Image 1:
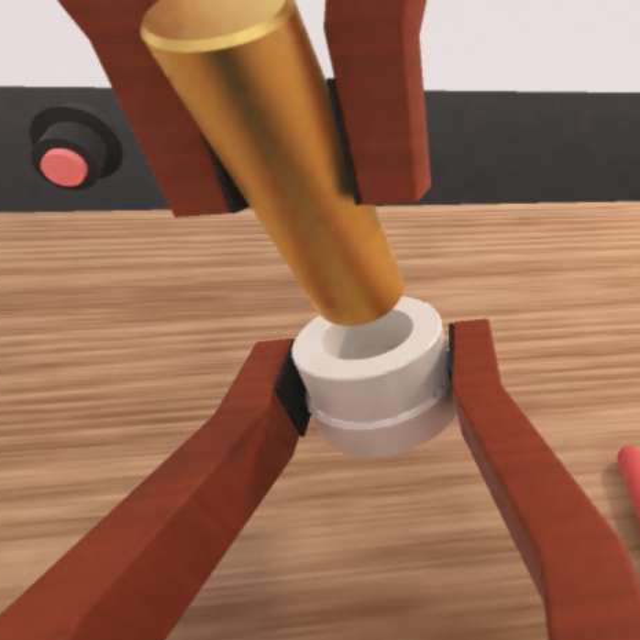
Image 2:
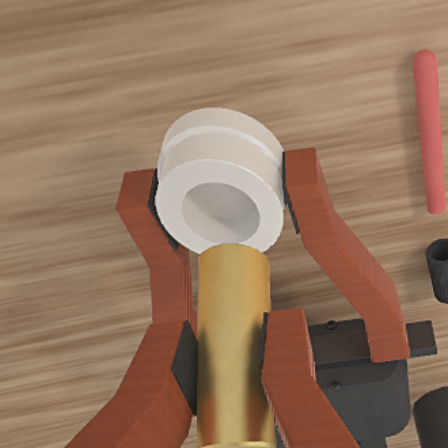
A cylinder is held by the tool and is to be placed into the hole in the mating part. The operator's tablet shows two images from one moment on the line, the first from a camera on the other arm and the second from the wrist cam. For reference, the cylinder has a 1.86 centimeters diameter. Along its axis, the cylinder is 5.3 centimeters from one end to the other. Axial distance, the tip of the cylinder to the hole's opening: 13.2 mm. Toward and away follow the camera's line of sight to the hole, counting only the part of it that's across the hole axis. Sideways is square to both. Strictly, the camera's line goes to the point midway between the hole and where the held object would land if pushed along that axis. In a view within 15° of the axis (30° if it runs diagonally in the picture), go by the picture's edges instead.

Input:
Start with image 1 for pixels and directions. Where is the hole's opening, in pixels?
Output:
(368,332)

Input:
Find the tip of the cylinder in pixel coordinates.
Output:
(360,293)

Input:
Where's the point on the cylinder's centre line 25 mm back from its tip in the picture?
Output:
(311,195)

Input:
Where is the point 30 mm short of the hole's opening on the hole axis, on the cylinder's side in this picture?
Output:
(327,208)

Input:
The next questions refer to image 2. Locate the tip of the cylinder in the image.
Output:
(234,259)

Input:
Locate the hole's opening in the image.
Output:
(221,215)

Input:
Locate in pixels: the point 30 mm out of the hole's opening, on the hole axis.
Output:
(211,292)

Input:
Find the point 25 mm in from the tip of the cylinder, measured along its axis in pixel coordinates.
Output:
(235,344)

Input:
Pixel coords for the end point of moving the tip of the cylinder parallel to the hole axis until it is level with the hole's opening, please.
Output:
(237,228)

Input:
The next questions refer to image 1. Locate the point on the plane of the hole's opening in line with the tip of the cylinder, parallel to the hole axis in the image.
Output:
(377,344)

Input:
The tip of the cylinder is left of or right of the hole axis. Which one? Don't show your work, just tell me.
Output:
Right

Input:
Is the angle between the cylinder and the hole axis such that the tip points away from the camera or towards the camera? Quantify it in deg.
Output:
Away, 17°

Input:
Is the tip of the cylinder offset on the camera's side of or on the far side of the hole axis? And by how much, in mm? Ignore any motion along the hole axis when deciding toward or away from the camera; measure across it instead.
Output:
Camera's side, 5.9 mm
